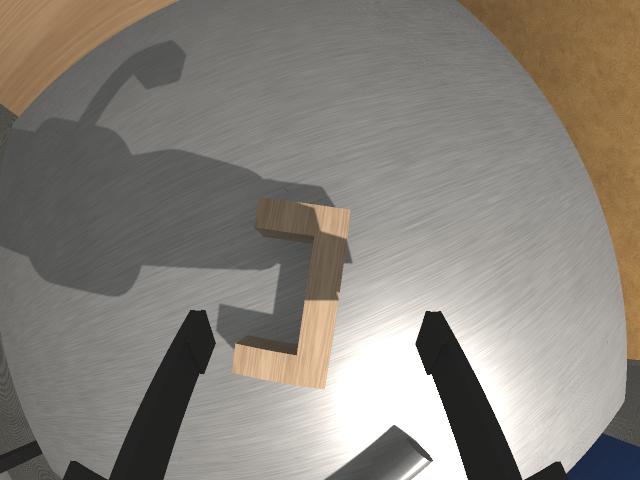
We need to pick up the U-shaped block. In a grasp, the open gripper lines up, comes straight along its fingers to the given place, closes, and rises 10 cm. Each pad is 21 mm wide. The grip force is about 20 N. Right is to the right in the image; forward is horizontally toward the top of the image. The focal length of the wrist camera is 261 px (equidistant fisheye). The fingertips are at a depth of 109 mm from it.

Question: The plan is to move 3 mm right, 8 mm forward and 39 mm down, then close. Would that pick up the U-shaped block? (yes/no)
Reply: yes
